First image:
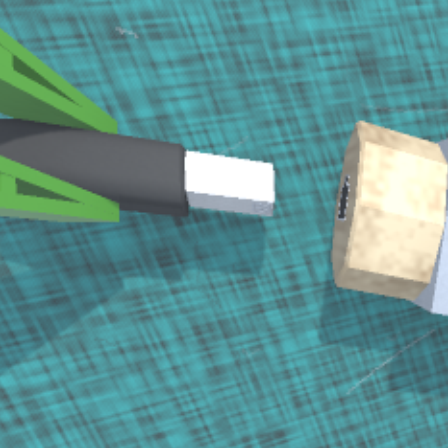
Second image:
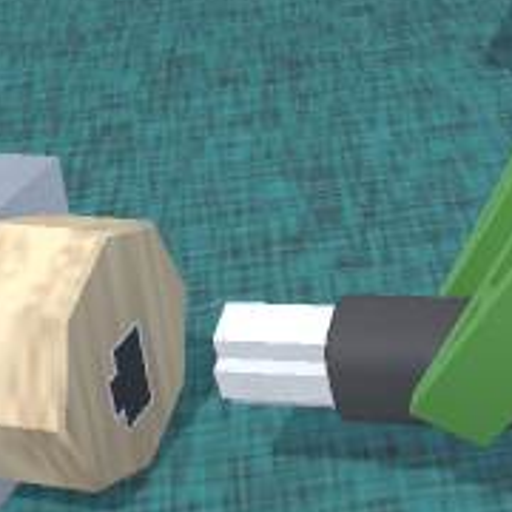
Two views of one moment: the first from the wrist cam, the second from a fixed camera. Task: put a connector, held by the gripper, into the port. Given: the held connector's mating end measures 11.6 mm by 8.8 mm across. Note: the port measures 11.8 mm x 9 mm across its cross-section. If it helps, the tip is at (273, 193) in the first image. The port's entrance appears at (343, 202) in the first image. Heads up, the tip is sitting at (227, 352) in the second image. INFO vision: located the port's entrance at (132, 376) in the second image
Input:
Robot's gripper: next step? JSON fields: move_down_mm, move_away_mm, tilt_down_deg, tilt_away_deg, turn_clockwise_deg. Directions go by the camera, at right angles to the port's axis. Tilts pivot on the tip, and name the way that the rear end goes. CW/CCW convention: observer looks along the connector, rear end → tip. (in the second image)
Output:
{"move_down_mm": 4.3, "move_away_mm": 0.9, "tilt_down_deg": 3, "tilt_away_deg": -5, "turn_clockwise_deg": 15}
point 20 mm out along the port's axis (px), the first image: (239, 177)
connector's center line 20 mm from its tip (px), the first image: (155, 178)
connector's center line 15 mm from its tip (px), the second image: (340, 357)
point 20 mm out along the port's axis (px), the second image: (271, 391)
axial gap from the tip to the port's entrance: 13.7 mm
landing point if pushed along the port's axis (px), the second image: (133, 342)
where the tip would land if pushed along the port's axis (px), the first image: (344, 210)
